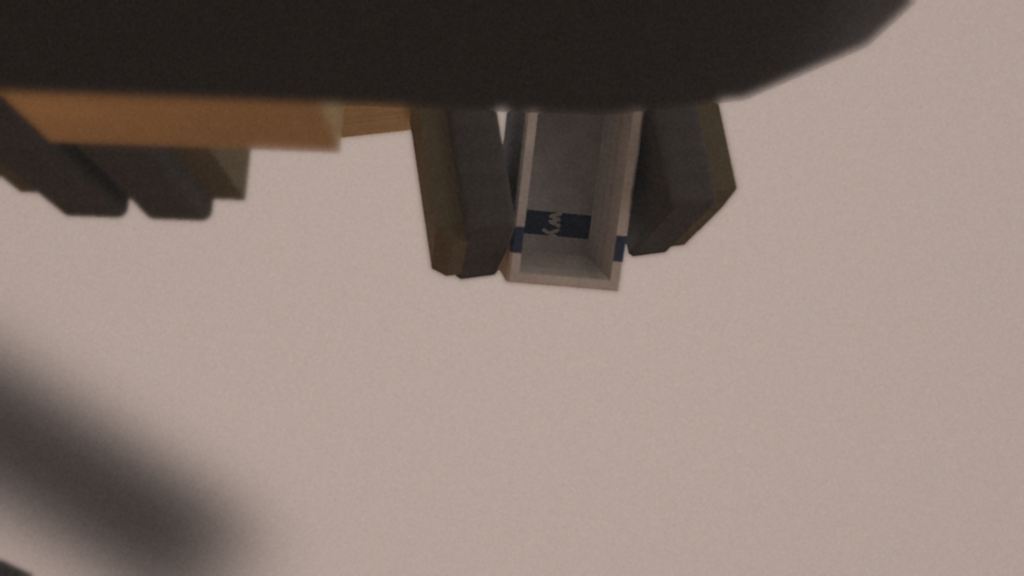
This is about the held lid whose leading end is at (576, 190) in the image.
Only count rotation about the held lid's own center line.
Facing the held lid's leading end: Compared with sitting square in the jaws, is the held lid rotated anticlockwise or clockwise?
clockwise
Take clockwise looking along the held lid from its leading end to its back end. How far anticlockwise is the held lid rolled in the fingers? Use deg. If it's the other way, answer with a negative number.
-12
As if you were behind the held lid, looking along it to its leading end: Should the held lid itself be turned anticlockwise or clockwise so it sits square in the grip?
clockwise
